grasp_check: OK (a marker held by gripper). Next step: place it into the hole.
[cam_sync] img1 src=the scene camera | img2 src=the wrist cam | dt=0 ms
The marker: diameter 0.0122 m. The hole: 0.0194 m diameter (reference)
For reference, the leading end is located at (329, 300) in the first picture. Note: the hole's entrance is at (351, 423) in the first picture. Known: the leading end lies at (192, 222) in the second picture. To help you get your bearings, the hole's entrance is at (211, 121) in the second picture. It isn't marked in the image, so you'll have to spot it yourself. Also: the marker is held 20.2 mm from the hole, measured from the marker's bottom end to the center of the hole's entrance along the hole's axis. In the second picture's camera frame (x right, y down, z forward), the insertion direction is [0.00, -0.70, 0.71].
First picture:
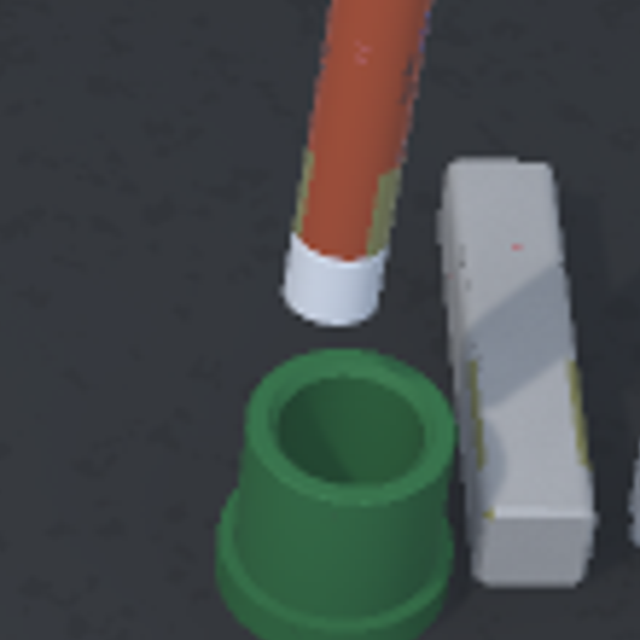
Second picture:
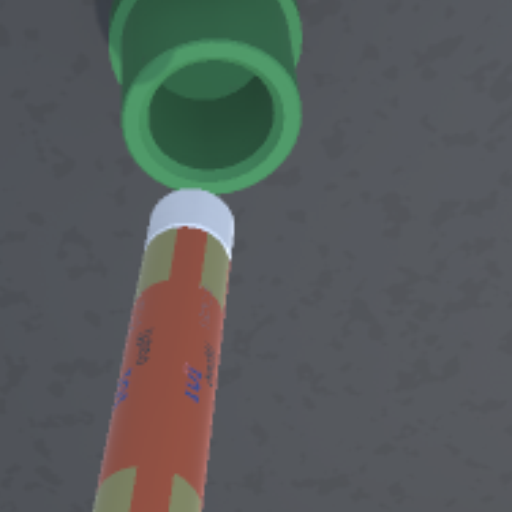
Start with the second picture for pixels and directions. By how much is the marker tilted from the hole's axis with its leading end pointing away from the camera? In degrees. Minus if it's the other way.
5
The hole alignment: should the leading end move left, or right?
Right
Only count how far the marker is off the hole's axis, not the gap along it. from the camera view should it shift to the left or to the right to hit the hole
to the right
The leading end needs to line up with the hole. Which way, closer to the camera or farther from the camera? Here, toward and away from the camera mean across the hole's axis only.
Closer
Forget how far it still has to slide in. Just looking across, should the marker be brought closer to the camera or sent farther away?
closer
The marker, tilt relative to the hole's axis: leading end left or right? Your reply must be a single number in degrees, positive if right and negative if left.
6
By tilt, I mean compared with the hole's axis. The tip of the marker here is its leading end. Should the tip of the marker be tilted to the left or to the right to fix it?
The tip should be tilted to the left.
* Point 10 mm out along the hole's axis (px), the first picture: (359, 370)
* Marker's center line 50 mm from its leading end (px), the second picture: (158, 439)
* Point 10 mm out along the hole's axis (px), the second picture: (214, 158)
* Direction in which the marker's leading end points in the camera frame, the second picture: [0.12, -0.64, 0.76]
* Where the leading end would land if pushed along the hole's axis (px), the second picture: (188, 144)
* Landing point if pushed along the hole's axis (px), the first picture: (315, 408)
